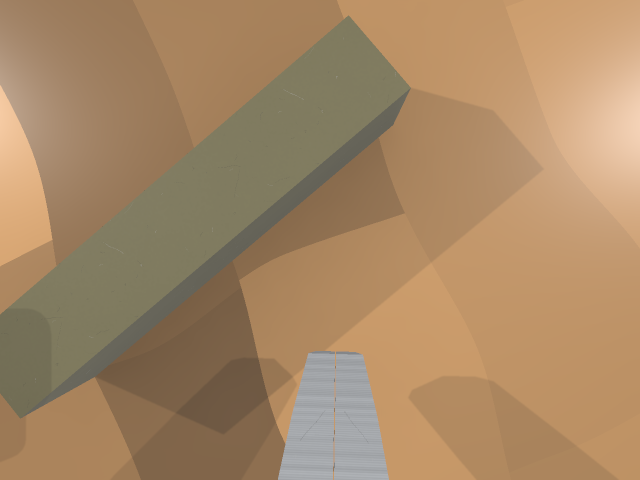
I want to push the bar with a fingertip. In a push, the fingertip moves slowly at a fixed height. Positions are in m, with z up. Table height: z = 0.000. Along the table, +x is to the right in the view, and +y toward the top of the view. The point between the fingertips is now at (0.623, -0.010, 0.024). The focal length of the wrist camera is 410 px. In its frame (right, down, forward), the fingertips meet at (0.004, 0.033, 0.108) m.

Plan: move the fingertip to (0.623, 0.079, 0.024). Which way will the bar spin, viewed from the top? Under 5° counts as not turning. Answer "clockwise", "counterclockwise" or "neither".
counterclockwise

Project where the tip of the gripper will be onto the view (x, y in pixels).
(332, 27)

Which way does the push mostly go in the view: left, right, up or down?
up
